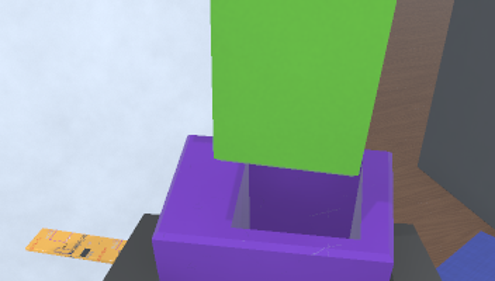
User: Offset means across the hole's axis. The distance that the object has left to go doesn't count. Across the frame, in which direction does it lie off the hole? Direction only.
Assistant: left
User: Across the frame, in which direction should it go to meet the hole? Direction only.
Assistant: right
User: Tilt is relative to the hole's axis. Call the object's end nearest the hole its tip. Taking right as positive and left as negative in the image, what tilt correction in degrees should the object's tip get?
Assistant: 2°
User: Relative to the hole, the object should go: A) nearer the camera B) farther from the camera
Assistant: B
